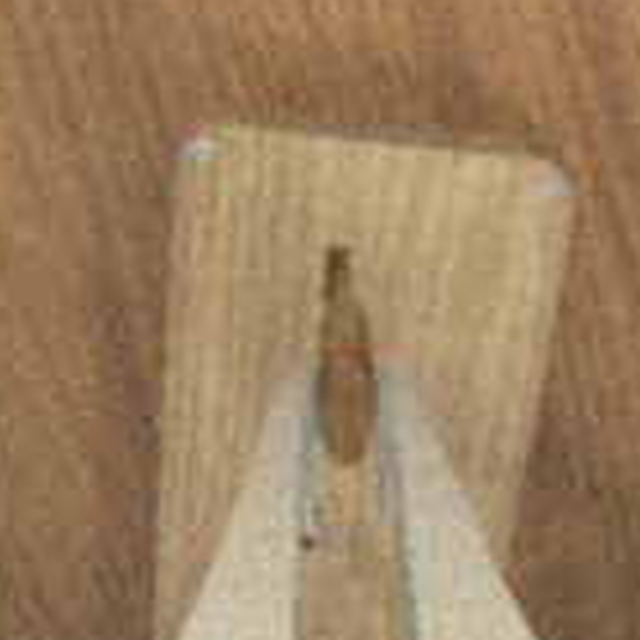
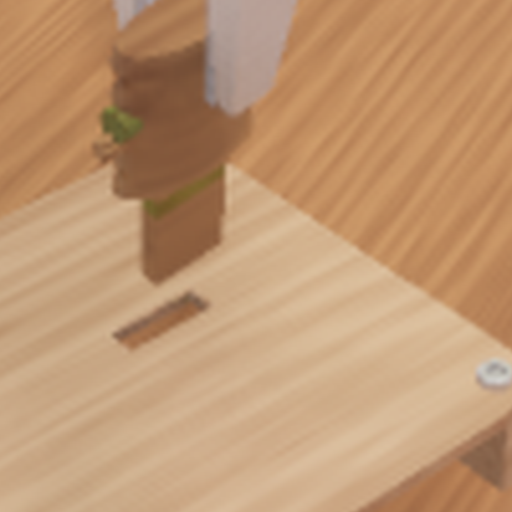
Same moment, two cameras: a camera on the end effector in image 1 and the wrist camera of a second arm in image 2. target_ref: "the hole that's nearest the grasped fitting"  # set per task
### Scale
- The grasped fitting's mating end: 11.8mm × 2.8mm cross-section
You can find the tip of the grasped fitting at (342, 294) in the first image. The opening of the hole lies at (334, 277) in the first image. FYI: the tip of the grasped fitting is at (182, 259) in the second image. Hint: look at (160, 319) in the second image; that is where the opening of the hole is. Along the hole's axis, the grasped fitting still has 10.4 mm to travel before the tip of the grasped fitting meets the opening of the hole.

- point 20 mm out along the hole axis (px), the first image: (318, 324)
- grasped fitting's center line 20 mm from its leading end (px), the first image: (344, 350)
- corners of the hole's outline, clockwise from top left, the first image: (326, 246), (349, 249), (343, 308), (320, 305)
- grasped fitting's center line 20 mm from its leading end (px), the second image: (185, 144)
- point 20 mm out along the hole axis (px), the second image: (152, 194)
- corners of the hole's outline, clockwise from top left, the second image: (109, 332), (189, 289), (211, 305), (130, 349)
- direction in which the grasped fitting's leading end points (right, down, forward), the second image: [-0.05, 0.68, 0.73]
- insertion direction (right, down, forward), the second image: [0.02, 0.78, 0.62]
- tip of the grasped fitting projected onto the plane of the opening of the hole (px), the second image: (185, 322)
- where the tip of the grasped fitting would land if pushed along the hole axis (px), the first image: (350, 270)

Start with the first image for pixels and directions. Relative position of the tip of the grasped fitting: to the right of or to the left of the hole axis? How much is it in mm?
right, 2 mm

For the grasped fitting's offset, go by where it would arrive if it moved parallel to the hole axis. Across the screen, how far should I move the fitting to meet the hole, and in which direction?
2 mm to the left

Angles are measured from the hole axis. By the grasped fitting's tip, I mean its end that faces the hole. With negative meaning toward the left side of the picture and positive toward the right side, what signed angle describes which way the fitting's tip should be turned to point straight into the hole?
+9°

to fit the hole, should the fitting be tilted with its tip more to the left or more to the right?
right

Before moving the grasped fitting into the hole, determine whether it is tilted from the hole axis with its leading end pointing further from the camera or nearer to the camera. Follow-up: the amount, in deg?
nearer, 1°

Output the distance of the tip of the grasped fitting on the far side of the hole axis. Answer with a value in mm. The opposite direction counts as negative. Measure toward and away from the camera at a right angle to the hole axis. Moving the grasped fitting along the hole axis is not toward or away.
-2

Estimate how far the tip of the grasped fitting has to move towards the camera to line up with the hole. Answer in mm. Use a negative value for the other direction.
-2

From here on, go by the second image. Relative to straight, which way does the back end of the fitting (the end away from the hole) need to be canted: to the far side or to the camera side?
Far side

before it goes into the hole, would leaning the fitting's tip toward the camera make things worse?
no
